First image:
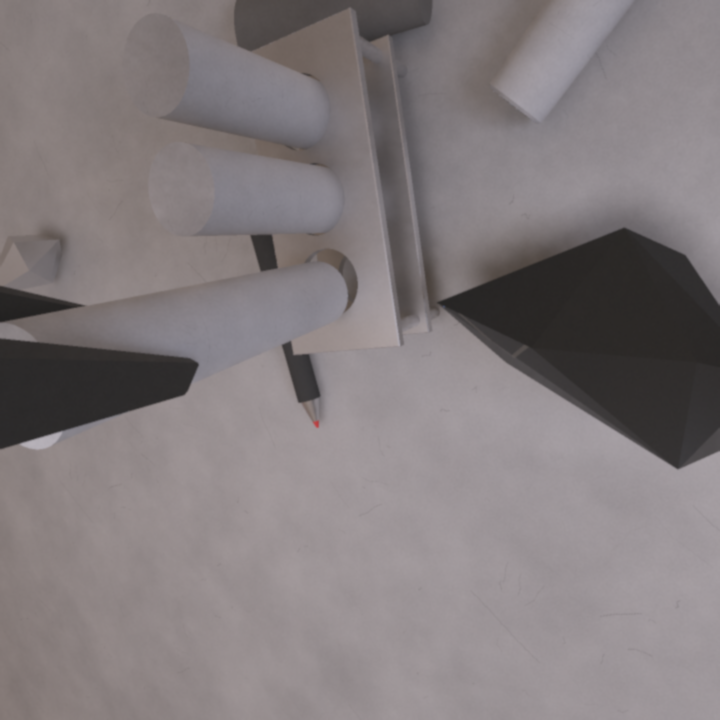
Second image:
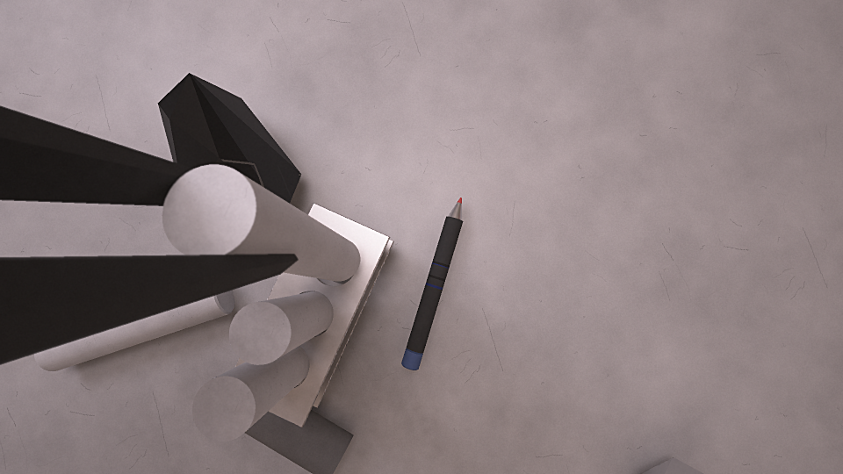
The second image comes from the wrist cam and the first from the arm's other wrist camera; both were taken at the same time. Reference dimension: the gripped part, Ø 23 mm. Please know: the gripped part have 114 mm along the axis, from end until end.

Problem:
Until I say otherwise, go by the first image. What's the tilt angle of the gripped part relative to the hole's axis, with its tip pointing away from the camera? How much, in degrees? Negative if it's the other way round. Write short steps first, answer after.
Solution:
Tip at x=320, y=293
50 mm back along its center line: x=237, y=319
If it were straight, that would be at x=225, y=312
The difference has a component of 10.3 px nearer to the camera
At about 2.69 px/mm, that's 10.3 / 2.69 = 3.8 mm
Its rear end leans asin(3.8 / 50) = 4° that way, so its tip points further from the camera
Final answer: +4

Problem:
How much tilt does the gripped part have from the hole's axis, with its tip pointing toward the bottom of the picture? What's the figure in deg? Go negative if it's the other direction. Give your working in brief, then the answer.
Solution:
Tip at x=320, y=293
50 mm back along its center line: x=237, y=319
If it were straight, that would be at x=225, y=312
The difference has a component of 8.5 px toward the bottom of the picture
At about 3.6 px/mm, that's 8.5 / 3.6 = 2.4 mm
Its rear end leans asin(2.4 / 50) = 3° that way, so its tip points toward the top of the picture
Final answer: -3

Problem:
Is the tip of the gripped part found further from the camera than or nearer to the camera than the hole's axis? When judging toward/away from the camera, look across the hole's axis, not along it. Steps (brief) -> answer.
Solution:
The first image: tip at x=320, y=293, hole at x=328, y=283
The second image: tip at x=339, y=259, hole at x=334, y=263
Let g be the gap along the axis, d the offset away from the first image's camera, and s the offset downward in the first image
s ≈ 3.0 mm
In the first image it looks 3.5 mm out along the axis: 0.53 g + 0.85 d - 0.01 s = 3.5
In the second image it looks -2.5 mm out along the axis: 0.23 g - 0.93 d - 0.29 s = -2.5
Solving: g = 2.8 mm, d = 2.4 mm
Final answer: further

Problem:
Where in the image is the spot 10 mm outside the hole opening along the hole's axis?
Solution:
x=313, y=285

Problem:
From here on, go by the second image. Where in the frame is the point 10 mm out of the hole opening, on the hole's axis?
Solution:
x=329, y=263

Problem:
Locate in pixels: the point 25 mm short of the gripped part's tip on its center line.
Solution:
x=324, y=254

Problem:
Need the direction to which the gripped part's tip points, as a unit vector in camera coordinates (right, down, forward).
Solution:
[0.06, 0.16, 0.99]

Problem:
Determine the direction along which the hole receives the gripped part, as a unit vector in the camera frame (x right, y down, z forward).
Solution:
[0.01, 0.09, 1.00]

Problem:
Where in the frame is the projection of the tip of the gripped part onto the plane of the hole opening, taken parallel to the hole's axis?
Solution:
x=340, y=260

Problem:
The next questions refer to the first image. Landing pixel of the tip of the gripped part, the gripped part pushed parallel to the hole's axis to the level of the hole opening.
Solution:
x=324, y=292

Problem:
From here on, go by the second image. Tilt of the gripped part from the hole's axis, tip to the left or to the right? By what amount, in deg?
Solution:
right, 3°

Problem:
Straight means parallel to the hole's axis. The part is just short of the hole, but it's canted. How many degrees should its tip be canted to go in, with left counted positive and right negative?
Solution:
+3°

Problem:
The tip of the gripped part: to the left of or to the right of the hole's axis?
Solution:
right

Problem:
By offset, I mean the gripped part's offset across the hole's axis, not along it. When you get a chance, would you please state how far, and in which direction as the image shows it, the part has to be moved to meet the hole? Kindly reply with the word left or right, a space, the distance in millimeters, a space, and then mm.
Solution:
left 3.4 mm
